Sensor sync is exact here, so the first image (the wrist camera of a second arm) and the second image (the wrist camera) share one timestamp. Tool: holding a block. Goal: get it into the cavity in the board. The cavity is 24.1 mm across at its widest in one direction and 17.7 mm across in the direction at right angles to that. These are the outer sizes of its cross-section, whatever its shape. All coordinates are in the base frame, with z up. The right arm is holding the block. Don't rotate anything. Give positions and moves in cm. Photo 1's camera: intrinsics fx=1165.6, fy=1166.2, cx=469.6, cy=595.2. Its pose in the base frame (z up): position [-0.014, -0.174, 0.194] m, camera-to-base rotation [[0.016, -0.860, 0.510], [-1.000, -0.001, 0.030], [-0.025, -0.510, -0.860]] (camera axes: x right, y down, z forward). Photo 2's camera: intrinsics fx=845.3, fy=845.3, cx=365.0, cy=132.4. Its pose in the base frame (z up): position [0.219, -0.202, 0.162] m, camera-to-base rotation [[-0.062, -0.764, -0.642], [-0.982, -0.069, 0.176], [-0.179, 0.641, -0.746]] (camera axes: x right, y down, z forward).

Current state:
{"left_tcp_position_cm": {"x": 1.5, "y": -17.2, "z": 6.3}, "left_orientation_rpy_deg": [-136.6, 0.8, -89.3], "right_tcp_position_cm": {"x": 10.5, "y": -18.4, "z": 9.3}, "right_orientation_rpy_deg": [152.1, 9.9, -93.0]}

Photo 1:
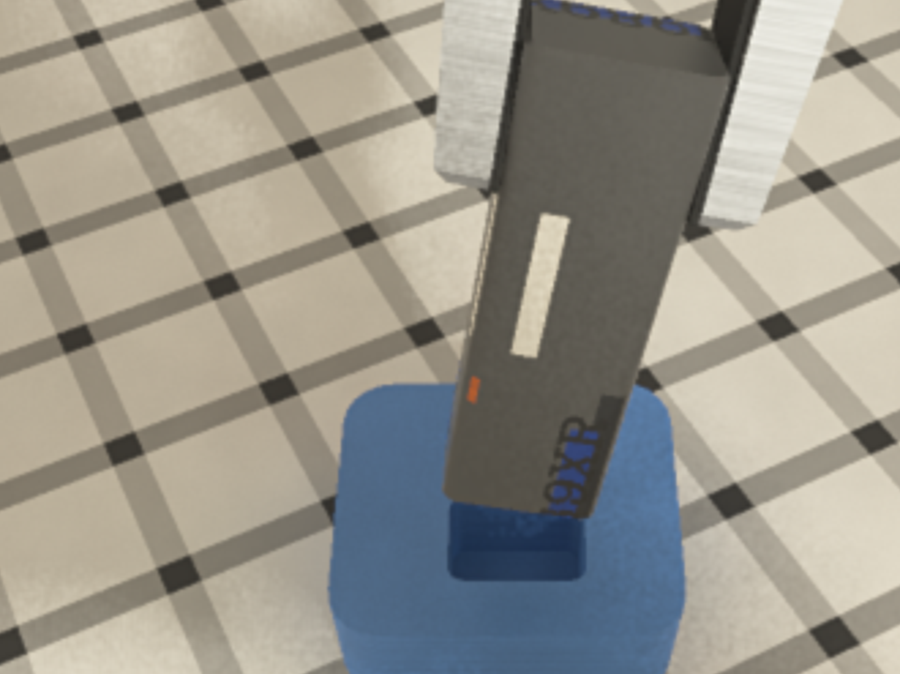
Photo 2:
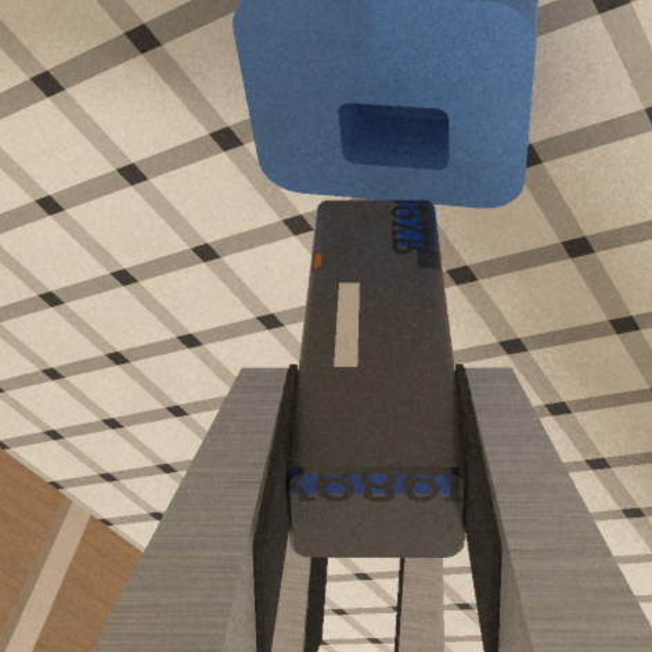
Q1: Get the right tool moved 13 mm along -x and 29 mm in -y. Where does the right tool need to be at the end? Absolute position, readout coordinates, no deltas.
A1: {"x": 9.2, "y": -21.3, "z": 9.3}
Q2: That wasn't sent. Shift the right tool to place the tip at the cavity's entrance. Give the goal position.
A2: {"x": 11.0, "y": -18.4, "z": 6.9}
